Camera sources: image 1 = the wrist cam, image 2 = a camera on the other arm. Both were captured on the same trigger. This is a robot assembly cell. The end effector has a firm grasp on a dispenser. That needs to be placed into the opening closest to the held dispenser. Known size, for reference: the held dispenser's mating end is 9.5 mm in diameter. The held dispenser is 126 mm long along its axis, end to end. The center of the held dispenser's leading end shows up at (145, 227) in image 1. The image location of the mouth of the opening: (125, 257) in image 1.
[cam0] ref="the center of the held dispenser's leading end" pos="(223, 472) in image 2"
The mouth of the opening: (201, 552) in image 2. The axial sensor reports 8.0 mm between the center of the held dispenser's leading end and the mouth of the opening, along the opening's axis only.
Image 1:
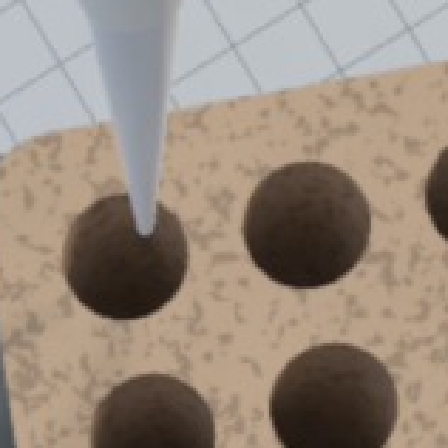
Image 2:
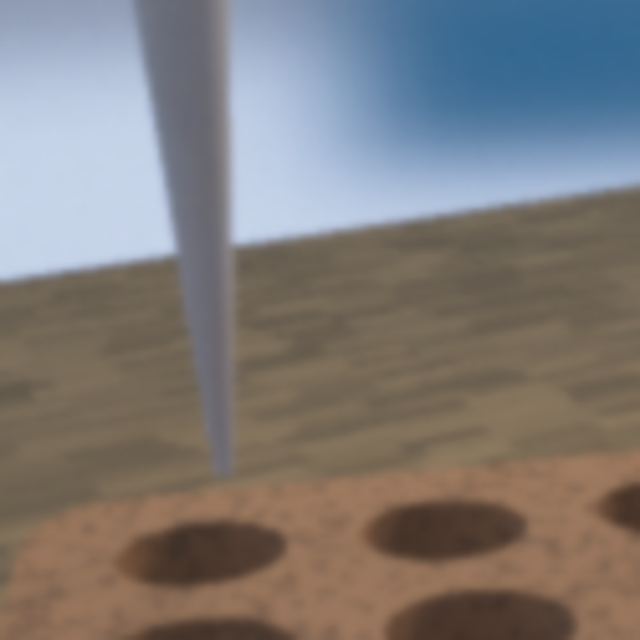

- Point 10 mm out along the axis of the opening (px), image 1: (122, 222)
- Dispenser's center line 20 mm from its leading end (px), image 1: (141, 147)
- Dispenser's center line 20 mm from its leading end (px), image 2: (205, 267)
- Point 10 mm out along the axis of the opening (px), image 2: (192, 454)
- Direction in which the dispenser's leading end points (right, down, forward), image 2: [0.04, 0.96, 0.26]
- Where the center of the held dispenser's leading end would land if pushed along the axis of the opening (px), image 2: (231, 550)
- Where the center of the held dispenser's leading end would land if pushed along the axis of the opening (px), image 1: (147, 255)
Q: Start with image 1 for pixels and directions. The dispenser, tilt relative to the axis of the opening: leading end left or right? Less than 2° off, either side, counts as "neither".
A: neither
